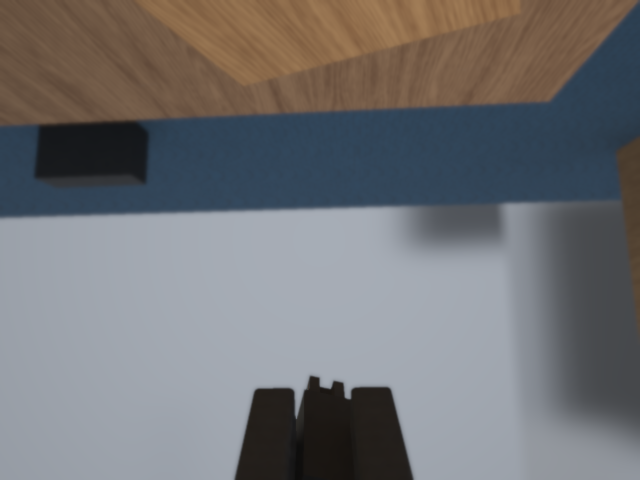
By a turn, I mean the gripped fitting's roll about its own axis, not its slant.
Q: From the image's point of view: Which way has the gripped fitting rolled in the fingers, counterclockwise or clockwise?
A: Clockwise
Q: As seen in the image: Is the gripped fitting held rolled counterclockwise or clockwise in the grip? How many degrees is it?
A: Clockwise, 14°
